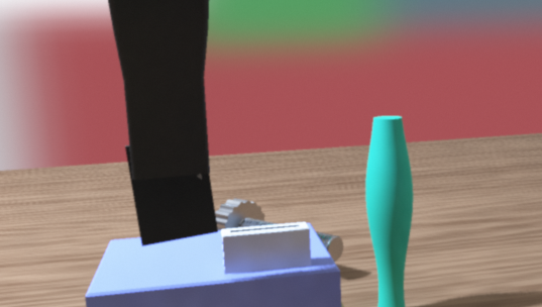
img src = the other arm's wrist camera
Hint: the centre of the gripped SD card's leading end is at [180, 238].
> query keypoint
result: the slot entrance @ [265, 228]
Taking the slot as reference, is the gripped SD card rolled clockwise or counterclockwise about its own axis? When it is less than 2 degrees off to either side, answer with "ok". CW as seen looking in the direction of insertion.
Counterclockwise

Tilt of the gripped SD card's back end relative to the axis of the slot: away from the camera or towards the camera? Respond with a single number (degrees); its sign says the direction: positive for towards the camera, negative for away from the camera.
-1

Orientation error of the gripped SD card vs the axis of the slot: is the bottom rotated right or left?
Right

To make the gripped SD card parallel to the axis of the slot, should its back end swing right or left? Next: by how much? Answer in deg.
Right, 4 degrees

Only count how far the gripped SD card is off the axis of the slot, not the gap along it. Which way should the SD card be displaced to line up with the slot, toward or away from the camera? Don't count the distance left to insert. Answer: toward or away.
away

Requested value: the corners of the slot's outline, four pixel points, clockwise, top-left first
[229, 230], [299, 224], [300, 226], [230, 232]

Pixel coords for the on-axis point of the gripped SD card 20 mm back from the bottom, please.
[170, 177]

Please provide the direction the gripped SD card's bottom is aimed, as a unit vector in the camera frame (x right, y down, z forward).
[0.11, 0.98, 0.17]

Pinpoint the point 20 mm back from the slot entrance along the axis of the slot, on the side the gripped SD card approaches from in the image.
[262, 173]

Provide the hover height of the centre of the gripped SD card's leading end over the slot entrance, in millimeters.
3.7 mm

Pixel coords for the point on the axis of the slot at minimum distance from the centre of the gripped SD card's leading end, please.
[264, 218]

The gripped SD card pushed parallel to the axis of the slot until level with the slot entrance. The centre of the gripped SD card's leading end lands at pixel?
[181, 249]
